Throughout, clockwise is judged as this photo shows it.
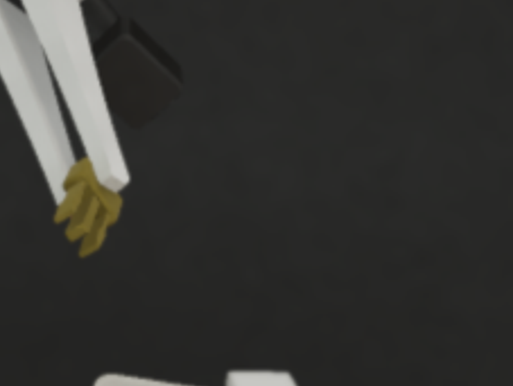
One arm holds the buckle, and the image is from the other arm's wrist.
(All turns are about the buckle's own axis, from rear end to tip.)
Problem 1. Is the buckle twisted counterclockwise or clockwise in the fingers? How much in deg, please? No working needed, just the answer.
clockwise, 10 degrees
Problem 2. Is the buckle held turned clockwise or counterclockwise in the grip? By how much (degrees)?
clockwise, 10 degrees
